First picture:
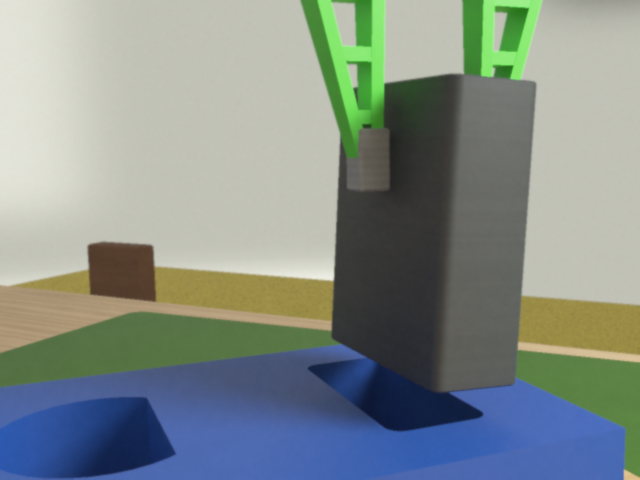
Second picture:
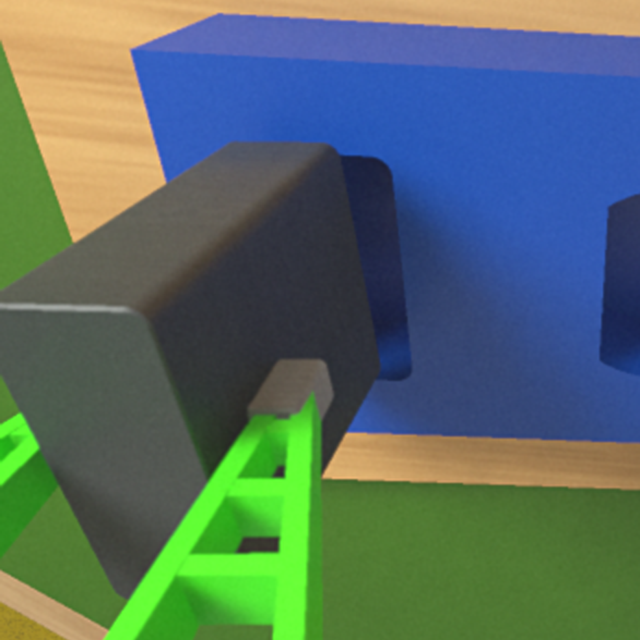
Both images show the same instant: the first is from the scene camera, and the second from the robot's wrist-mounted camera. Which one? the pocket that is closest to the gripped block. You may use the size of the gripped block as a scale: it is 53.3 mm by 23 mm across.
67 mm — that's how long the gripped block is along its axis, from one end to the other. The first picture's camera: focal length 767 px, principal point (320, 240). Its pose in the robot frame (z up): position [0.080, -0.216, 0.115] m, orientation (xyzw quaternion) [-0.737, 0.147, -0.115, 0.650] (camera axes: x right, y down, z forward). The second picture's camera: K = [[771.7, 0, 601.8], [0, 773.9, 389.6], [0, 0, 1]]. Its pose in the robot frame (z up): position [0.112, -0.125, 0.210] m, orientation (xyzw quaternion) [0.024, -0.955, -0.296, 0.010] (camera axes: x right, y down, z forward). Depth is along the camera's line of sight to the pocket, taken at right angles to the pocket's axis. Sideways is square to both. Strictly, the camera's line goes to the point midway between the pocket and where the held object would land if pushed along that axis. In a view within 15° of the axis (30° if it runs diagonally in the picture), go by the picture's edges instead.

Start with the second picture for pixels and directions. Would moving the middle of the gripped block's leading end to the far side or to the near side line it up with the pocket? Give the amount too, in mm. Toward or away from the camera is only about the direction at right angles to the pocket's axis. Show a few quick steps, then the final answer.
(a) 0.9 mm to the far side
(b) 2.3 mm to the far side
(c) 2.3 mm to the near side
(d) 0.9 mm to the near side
The second picture: leading end at (309, 268), pocket at (347, 277)
The first picture: leading end at (414, 358), pocket at (386, 388)
Let g be the gap along the axis, d the offset away from the second picture's camera, and s the offset to the right in the second picture
s ≈ -7.4 mm
In the second picture it looks 2.4 mm out along the axis: 0.52 g + 0.85 d + 0.03 s = 2.4
In the first picture it looks 7.3 mm out along the axis: 0.95 g + 0.31 d + 0.05 s = 7.3
Solving: g = 8.8 mm, d = -2.3 mm
Final answer: b
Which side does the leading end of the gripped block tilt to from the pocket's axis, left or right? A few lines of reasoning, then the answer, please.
Leading end at (309, 268)
50 mm back along its center line: (191, 405)
If it were straight, that would be at (212, 406)
The difference has a component of 19.3 px left
At about 6.9 px/mm, that's 19.3 / 6.9 = 2.8 mm
Its tail end leans asin(2.8 / 50) = 3° that way, so its leading end points right
Final answer: Right
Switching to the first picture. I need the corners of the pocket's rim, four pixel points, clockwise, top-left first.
(303, 366), (383, 355), (490, 416), (391, 433)
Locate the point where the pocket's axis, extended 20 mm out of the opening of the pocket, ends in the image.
(386, 312)
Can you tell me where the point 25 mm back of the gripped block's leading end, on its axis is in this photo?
(420, 259)
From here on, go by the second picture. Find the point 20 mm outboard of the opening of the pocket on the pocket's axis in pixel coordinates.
(321, 320)
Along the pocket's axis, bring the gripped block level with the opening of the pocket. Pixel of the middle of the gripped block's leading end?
(321, 250)
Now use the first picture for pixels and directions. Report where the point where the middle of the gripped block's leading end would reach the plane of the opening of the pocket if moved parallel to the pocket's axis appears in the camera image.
(414, 393)
